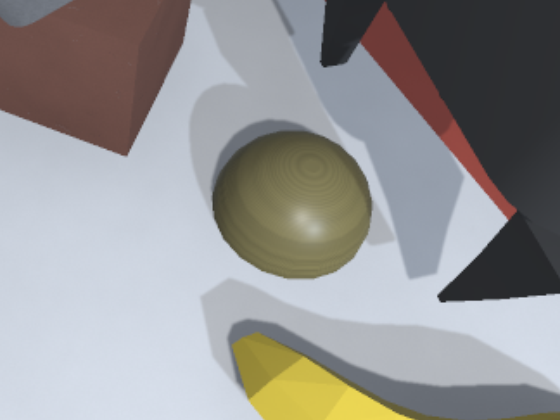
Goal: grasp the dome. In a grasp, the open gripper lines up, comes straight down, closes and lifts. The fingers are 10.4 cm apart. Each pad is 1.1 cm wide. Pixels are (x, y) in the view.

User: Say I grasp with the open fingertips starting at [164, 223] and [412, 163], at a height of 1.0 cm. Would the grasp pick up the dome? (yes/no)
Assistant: yes
